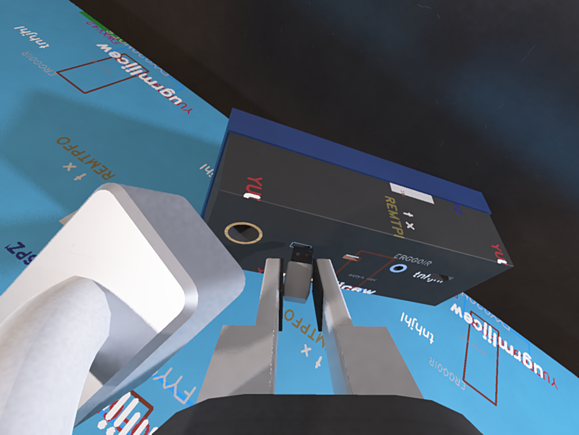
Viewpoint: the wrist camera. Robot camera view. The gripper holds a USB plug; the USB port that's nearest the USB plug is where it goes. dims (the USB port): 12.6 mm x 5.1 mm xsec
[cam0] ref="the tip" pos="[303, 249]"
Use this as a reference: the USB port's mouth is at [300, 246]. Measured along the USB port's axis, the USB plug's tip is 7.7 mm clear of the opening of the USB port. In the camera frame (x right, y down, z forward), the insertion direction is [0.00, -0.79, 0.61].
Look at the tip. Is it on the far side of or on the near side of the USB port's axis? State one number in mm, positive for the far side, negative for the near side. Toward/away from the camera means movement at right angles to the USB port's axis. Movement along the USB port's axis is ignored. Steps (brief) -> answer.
Tip at [303, 249], USB port at [300, 246]
Gap along the axis ≈ 7.7 mm
Pushed straight in, it lands at [303, 238]
Its miss has a component of 7.8 px to the near side
Scale that way ≈ 0.88 px/mm
Offset = 7.8 / 0.88 = 8.9 mm
So: -8.9
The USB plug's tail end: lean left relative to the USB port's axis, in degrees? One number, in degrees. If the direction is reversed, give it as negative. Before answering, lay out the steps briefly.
Tip at [303, 249]
30 mm back along its center line: [295, 293]
If it were straight, that would be at [304, 296]
The difference has a component of 8.9 px left
At about 1.85 px/mm, that's 8.9 / 1.85 = 4.8 mm
Its tail end leans asin(4.8 / 30) = 9° that way, so its tip points right
So: 9
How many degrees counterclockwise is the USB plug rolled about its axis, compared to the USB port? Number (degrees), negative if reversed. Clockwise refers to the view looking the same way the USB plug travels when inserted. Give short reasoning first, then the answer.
Across its tip, its midline runs from [293, 247] to [313, 250]
Matched to the USB port, that would run from [294, 245] to [312, 252]
So it's rolled about 21° counterclockwise
So: 21
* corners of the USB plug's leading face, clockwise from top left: [293, 245], [313, 248], [313, 252], [293, 249]
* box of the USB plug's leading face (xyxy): [293, 245, 313, 252]
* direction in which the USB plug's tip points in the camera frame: [0.17, -0.74, 0.66]
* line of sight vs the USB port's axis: 58°
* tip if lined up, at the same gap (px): [301, 256]
